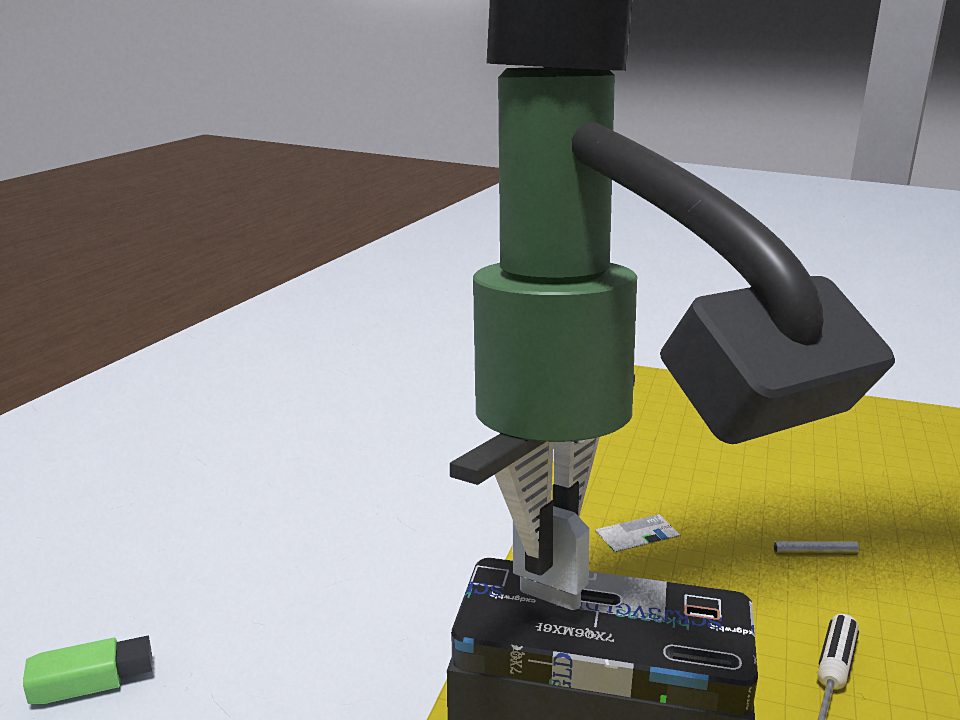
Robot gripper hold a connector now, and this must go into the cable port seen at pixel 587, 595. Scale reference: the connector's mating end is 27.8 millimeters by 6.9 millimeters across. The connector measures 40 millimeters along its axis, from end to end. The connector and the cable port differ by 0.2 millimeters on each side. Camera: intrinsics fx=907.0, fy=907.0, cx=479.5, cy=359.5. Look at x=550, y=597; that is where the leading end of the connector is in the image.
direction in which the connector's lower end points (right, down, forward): [0.02, 0.95, 0.30]
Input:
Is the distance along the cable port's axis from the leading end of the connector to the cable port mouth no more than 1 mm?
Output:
no
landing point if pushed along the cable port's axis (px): x=549, y=610
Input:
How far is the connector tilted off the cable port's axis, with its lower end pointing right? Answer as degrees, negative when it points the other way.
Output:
2
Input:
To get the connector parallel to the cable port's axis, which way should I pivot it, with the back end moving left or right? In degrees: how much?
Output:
right, 2 degrees
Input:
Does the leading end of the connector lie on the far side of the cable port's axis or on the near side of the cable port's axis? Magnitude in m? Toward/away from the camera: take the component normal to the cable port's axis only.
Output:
near side, 0.0114 m
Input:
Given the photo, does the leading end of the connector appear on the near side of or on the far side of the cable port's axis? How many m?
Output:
near side, 0.0114 m
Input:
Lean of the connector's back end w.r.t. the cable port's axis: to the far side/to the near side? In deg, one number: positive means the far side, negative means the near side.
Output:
6
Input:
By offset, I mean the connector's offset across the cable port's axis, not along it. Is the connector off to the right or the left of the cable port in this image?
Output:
The left
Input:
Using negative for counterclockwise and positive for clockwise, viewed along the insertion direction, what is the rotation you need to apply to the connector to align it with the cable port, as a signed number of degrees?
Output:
-23°
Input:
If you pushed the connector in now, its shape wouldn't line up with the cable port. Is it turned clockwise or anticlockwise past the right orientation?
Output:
It's turned clockwise past it.
